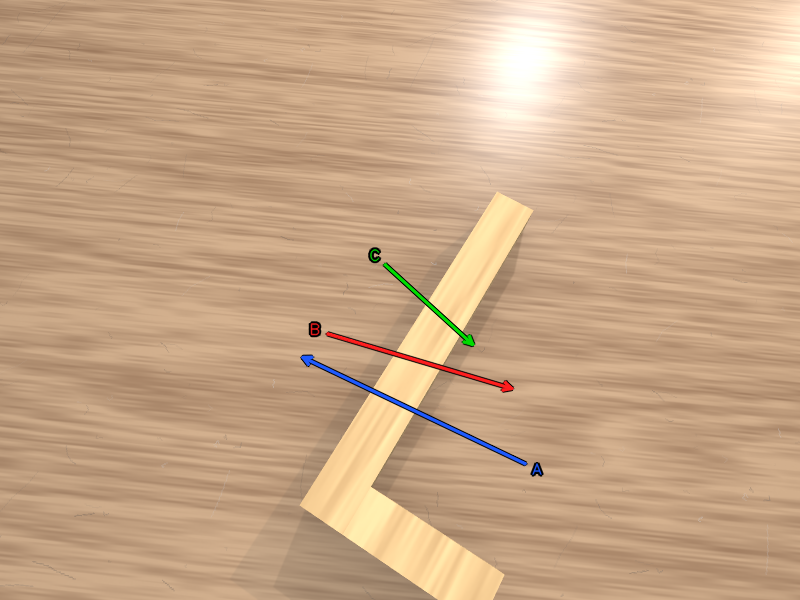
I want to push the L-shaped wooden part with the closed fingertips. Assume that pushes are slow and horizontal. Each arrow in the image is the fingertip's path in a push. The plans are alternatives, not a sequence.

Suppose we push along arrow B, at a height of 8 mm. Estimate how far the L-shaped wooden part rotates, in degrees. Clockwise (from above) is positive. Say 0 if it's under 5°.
37

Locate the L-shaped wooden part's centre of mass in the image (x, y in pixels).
(426, 395)

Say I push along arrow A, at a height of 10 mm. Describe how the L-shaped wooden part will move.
It slides, and turns clockwise by about 20° (seen from above).
